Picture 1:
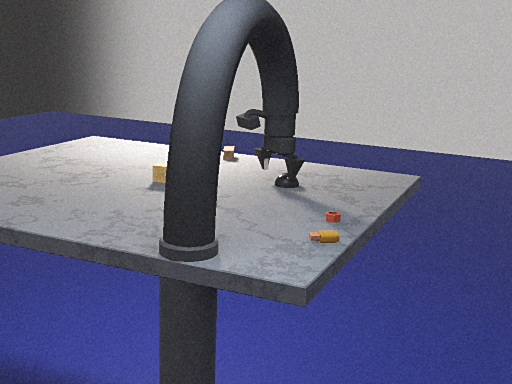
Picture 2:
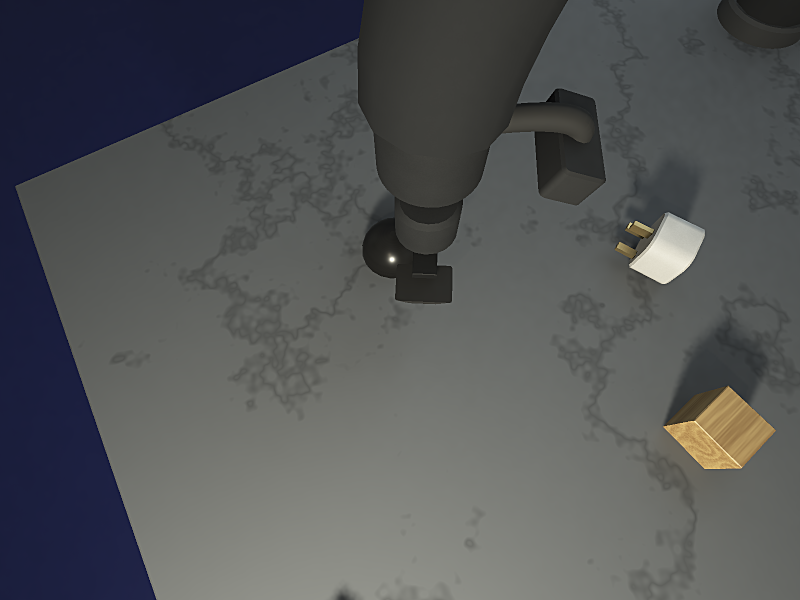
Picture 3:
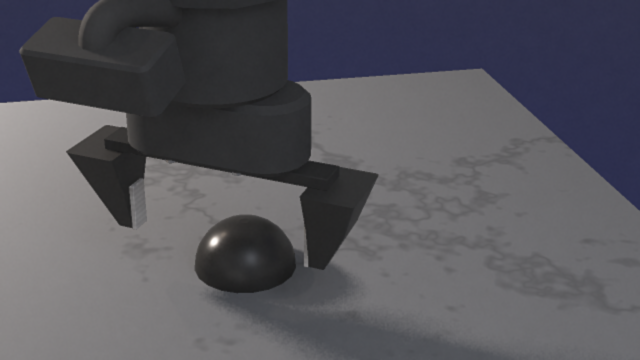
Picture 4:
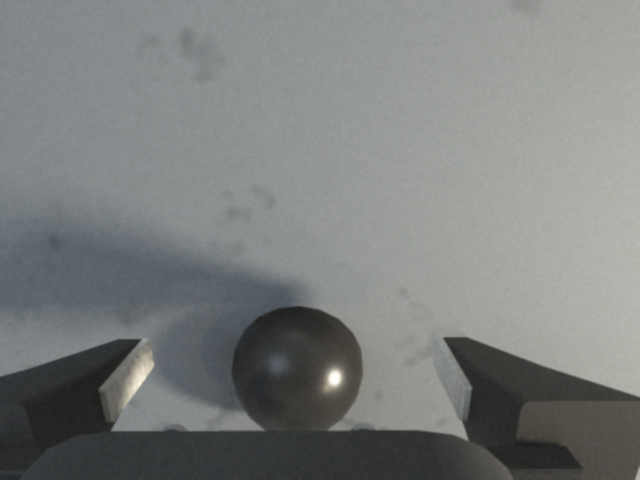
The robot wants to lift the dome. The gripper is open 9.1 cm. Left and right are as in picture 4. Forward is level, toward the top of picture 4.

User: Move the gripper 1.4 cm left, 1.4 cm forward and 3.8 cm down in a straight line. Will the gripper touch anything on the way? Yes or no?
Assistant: Yes
